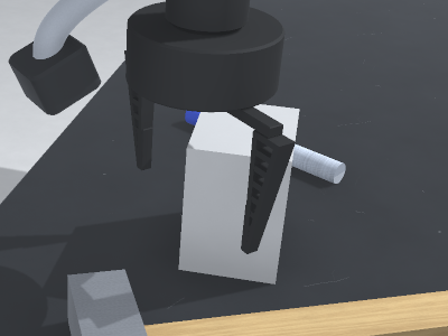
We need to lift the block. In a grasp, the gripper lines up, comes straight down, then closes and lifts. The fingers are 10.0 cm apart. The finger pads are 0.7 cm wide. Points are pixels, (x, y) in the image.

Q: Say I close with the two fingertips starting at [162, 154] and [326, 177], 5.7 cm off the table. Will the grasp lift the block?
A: Yes.
